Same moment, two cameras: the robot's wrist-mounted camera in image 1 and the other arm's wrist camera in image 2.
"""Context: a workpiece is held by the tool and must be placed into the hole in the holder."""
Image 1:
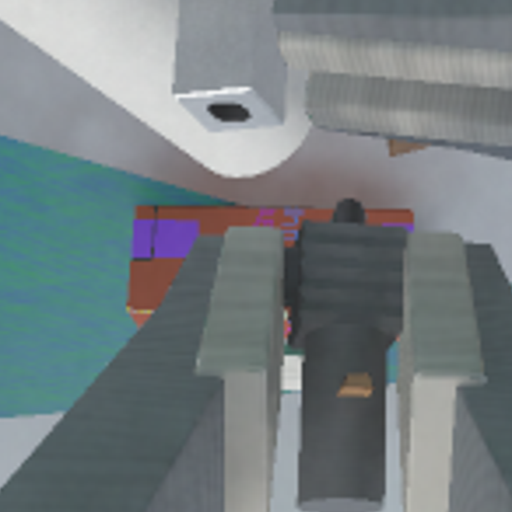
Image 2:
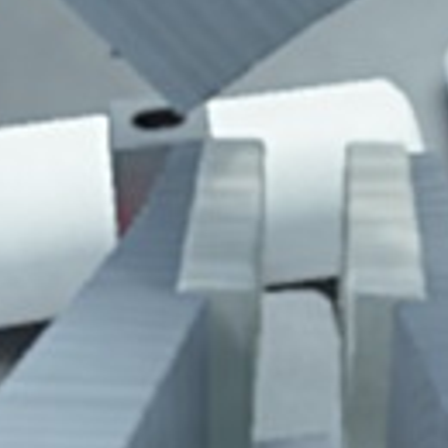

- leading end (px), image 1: (348, 204)
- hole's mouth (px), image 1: (229, 112)
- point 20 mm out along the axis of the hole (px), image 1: (220, 251)
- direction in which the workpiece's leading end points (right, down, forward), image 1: [0.03, -0.93, 0.36]
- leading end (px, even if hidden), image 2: (196, 76)
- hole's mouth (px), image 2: (158, 118)
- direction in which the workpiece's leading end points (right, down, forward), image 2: [0.03, 0.87, 0.50]
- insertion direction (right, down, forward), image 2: [0.03, 0.87, 0.50]
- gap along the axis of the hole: 16 mm
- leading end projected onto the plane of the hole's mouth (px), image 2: (204, 201)
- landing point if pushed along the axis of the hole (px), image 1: (352, 85)
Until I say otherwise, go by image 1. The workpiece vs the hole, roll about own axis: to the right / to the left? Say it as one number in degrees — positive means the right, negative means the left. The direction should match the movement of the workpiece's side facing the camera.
26
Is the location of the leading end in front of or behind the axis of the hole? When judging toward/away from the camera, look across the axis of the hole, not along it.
in front
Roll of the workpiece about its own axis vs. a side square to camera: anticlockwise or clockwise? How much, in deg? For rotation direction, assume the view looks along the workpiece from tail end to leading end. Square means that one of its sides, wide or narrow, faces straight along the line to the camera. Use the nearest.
Can't tell exactly from this view: somewhere between 30° clockwise and 3° anticlockwise. A closer look or another angle would help.
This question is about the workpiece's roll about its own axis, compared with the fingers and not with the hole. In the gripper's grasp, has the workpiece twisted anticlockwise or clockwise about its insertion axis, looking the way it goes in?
Clockwise
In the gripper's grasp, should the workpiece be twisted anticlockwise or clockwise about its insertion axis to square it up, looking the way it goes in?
Anticlockwise
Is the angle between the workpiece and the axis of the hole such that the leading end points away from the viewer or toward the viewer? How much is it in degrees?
0°
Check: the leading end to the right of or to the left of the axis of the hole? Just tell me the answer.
right
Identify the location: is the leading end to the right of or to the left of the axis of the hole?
right
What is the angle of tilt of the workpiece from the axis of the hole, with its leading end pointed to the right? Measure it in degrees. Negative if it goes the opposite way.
0
